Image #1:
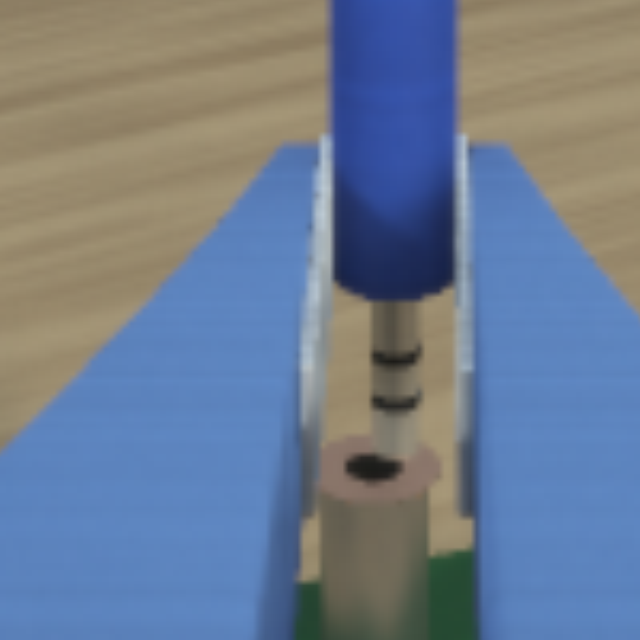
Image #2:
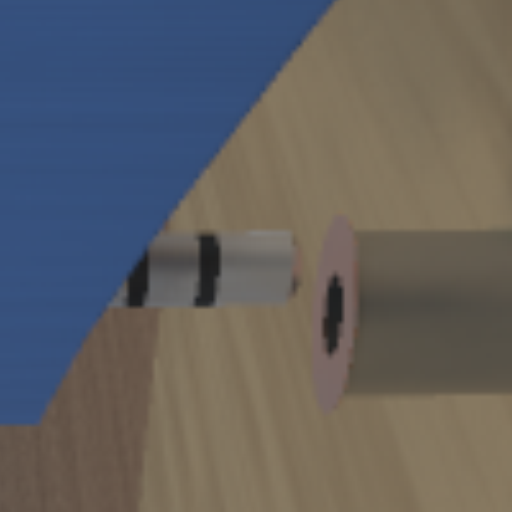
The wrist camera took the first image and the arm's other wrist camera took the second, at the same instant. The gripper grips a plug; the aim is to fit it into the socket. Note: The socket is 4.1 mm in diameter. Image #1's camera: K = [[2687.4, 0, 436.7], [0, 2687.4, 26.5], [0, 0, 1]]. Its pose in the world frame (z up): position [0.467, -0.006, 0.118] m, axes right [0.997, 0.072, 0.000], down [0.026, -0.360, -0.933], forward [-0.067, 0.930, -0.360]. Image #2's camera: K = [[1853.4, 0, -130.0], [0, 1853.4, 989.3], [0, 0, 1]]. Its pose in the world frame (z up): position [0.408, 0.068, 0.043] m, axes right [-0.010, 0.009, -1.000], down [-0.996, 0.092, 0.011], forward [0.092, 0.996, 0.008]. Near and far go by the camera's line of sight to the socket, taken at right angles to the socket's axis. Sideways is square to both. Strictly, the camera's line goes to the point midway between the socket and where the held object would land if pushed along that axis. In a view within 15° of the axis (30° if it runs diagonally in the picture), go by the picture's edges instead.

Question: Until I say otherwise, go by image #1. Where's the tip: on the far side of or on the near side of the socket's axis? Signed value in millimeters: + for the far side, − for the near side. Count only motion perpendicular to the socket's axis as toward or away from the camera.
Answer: -1.8
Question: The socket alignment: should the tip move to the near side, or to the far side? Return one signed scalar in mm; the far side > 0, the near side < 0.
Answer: 1.8
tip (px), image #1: [395, 452]
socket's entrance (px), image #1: [373, 467]
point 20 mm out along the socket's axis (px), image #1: [371, 213]
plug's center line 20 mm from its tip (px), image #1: [394, 194]
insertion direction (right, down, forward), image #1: [0.00, 0.93, 0.36]
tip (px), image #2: [296, 268]
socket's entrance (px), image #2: [333, 315]
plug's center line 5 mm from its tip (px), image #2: [197, 269]
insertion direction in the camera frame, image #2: [1.00, -0.01, -0.01]
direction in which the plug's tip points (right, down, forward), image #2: [1.00, -0.01, -0.01]
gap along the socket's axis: 2.3 mm
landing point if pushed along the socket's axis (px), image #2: [340, 267]
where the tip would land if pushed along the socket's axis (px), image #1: [396, 480]
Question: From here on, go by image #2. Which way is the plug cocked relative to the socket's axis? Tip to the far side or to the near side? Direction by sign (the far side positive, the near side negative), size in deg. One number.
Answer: 0
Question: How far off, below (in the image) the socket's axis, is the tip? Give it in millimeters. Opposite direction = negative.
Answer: -2.3
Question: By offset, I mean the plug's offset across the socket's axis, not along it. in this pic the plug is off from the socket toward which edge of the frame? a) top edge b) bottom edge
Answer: a
